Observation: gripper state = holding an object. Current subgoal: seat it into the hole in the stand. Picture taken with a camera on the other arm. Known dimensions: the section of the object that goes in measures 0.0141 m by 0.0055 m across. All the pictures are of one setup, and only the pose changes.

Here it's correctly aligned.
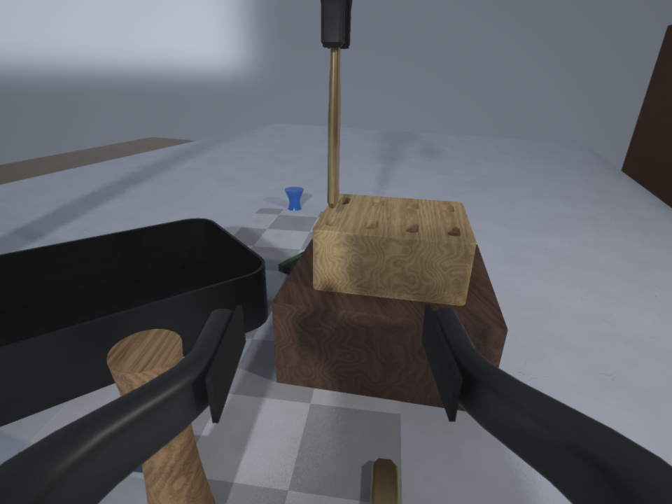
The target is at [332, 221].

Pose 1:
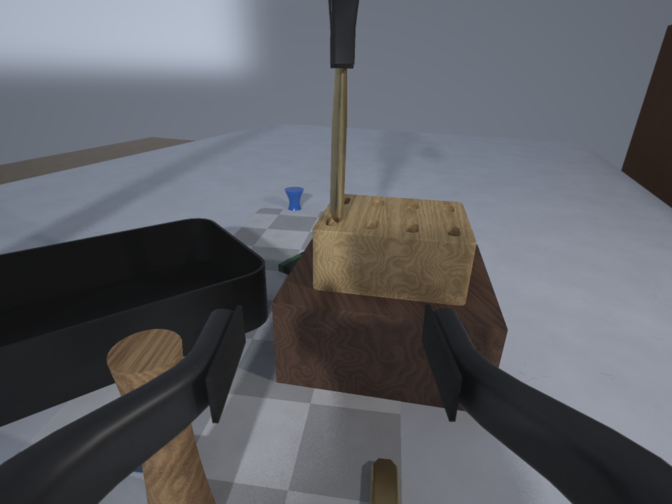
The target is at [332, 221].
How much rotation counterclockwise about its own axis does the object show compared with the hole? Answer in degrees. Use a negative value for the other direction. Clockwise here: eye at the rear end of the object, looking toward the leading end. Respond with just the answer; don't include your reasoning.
32
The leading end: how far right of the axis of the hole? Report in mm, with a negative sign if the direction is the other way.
2
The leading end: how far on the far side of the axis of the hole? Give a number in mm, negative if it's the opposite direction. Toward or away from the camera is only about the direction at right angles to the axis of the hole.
2
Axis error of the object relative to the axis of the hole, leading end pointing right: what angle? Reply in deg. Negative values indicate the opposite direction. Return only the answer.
-1
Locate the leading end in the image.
[336, 219]
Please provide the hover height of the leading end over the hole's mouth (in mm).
0 mm

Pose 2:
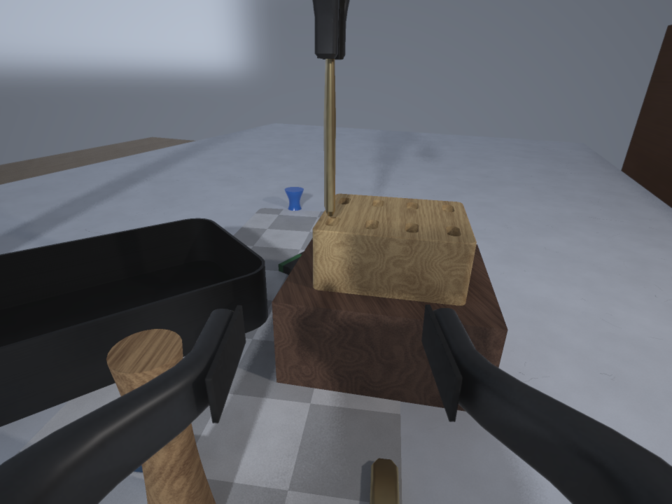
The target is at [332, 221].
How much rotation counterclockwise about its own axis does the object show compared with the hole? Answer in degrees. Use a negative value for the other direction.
21
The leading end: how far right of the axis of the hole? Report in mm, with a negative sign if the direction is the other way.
-2
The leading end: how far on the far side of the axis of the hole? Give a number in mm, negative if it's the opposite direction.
0
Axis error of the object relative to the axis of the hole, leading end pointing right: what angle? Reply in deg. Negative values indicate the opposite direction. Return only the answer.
0
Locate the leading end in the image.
[329, 214]
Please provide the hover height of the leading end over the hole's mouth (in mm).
5 mm

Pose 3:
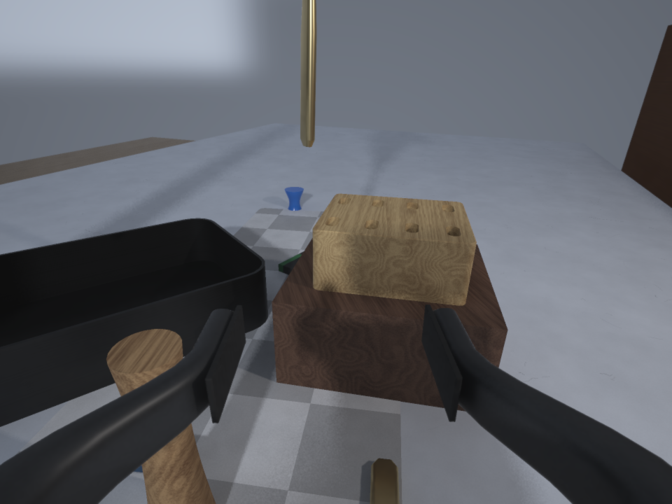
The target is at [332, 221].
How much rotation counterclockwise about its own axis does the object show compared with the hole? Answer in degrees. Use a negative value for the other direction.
34
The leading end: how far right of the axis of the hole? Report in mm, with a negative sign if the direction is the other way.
-16
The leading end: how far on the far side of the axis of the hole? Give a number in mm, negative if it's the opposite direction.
4
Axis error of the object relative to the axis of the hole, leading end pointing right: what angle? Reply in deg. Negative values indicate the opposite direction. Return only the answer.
-1
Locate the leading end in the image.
[307, 146]
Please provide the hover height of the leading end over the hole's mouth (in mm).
45 mm

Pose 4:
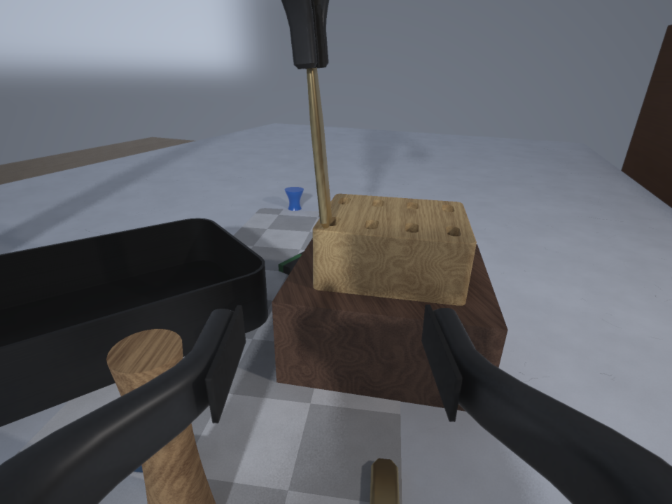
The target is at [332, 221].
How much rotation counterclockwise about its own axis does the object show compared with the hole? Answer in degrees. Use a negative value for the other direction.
0
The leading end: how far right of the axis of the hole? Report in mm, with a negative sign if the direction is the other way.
-4
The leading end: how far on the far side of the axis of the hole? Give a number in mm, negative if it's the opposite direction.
-9
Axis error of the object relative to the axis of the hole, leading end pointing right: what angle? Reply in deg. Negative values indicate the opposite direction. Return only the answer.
6
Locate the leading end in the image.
[326, 225]
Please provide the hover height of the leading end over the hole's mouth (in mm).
0 mm
